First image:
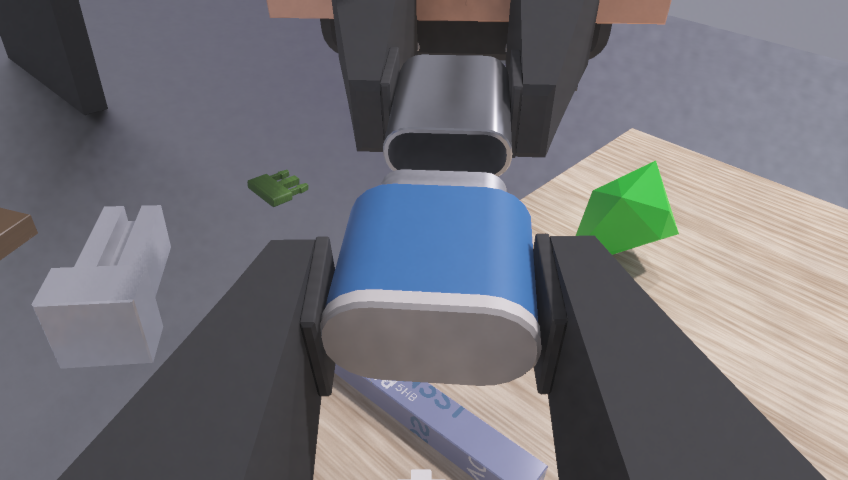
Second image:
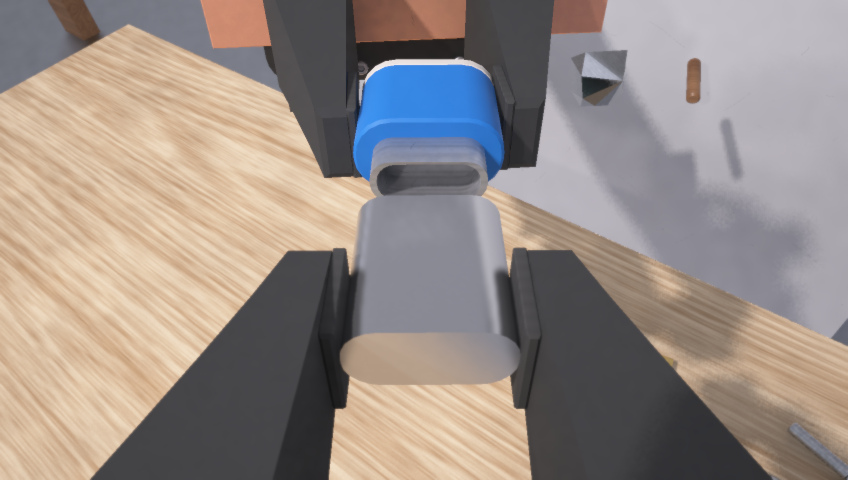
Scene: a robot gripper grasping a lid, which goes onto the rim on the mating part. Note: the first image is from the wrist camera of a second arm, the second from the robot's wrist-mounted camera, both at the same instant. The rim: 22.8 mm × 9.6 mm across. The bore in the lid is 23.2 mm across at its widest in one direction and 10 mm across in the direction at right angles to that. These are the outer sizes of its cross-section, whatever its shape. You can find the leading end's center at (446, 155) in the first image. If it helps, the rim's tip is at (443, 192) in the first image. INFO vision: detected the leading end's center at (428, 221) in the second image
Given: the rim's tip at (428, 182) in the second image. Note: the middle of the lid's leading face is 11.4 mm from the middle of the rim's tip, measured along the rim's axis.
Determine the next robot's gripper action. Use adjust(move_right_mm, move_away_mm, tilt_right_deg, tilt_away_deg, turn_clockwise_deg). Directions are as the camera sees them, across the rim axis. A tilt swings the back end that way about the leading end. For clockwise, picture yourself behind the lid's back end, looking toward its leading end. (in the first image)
adjust(0.0, 0.0, 0, 0, 0)
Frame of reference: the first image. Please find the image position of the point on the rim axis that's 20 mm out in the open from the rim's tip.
(449, 131)
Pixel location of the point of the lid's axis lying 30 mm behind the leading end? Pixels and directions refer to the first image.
(453, 79)
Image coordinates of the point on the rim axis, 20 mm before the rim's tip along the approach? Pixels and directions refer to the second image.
(428, 254)
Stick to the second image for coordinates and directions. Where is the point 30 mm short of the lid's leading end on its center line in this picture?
(430, 359)
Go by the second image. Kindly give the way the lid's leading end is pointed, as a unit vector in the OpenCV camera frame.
[0.00, -0.67, 0.74]
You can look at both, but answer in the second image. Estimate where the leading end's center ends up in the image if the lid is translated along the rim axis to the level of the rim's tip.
(428, 182)
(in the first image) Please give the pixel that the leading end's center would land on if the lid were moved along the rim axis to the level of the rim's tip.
(443, 192)
